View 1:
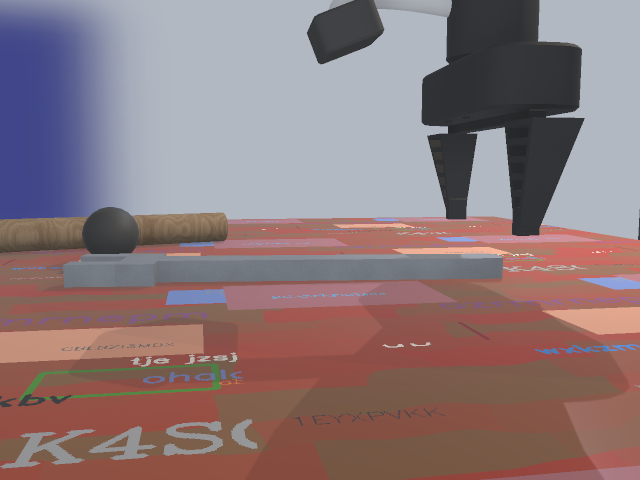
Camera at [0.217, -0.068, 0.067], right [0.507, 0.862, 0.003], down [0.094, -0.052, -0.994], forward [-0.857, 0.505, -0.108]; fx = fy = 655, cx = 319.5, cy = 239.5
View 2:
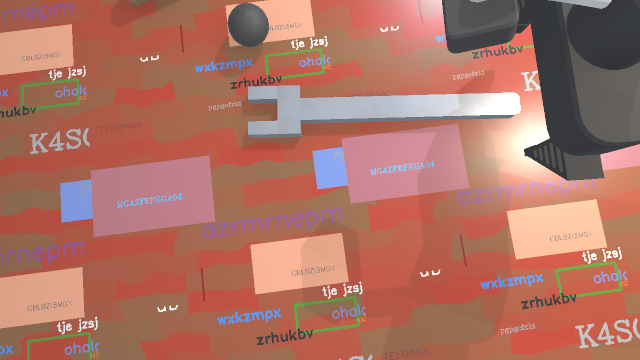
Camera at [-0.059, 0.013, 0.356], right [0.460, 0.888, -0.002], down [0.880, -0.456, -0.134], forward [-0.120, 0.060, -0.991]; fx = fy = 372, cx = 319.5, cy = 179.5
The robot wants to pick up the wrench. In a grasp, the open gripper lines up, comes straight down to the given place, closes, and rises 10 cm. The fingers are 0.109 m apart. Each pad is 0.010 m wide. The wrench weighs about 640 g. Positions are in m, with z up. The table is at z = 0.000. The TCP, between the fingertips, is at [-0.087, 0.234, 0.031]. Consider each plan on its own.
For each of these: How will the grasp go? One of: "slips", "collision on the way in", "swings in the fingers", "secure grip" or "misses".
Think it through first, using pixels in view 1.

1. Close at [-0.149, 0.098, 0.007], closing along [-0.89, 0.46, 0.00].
Open fingertips: [254, 254] and [243, 280]
Their height above the table: 0.007 m
Way in: clear.
The fingers overlap it by 0.005 m from their tips.
Width at the pads: 0.021 m
Once gripped, the pads press on it head-on.
Weight: about 640 g
Center of mass: [273, 267], 0.015 m horizontally from the middle of where it's gripped
The pads can hold that.
Answer: secure grip

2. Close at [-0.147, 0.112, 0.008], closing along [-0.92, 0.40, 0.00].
Open fingertips: [268, 253] and [278, 278]
Their height above the table: 0.008 m
Way in: clear.
The fingers overlap it by 0.005 m from their tips.
Width at the pads: 0.021 m
Once gripped, the pads press on it head-on.
Weight: about 640 g
Center of mass: [273, 267], 0.000 m horizontally from the middle of where it's gripped
The pads can hold that.
Answer: secure grip

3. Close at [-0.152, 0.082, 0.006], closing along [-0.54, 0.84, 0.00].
Open fingertips: [164, 283] and [269, 259]
Their height above the table: 0.006 m
Way in: clear.
The fingers overlap it by 0.007 m from their tips.
Width at the pads: 0.032 m
Once gripped, the pads press on it about 30° from head-on.
Weight: about 640 g
Center of mass: [273, 267], 0.029 m horizontally from the middle of where it's gripped
That's more twist than the pads can resist.
Answer: swings in the fingers
